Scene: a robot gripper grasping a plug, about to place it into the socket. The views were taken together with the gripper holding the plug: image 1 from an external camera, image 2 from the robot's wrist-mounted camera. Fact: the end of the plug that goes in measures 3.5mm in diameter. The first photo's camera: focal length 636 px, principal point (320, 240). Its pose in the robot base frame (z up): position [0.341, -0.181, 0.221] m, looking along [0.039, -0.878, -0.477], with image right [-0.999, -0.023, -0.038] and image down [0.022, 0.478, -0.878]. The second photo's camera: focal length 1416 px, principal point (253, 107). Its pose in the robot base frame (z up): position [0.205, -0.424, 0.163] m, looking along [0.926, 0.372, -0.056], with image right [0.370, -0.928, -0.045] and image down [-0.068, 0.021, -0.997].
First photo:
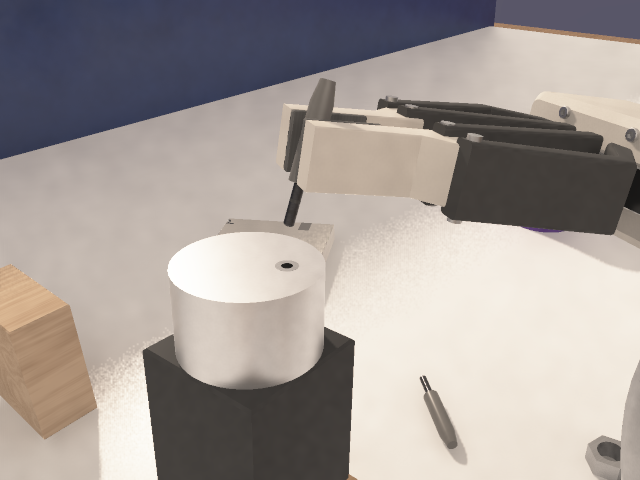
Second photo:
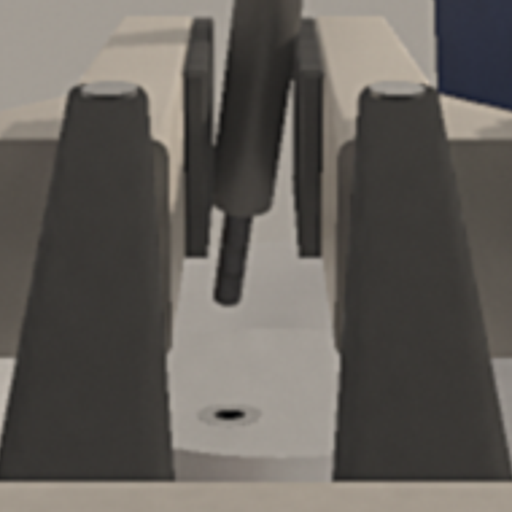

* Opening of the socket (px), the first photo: (287, 265)
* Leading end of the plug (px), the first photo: (288, 225)
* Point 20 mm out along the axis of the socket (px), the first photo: (286, 208)
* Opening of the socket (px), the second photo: (229, 415)
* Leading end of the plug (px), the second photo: (226, 301)
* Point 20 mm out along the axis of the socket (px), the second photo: (229, 252)
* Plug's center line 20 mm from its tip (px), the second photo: (247, 154)
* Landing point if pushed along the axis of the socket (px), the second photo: (226, 416)
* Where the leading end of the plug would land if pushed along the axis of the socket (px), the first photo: (288, 266)

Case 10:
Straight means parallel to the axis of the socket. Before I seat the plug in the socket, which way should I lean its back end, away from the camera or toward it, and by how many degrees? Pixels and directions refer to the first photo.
Toward the camera, by 13 degrees.

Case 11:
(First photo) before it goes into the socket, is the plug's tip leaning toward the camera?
yes

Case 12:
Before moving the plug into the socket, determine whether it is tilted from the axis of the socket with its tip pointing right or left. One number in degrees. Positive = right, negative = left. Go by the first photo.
-15

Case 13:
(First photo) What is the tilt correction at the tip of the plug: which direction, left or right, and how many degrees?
Right, 15°

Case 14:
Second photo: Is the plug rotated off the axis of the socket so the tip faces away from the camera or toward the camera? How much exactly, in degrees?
Away, 19°

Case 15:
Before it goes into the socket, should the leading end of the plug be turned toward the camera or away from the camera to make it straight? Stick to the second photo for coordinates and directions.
toward
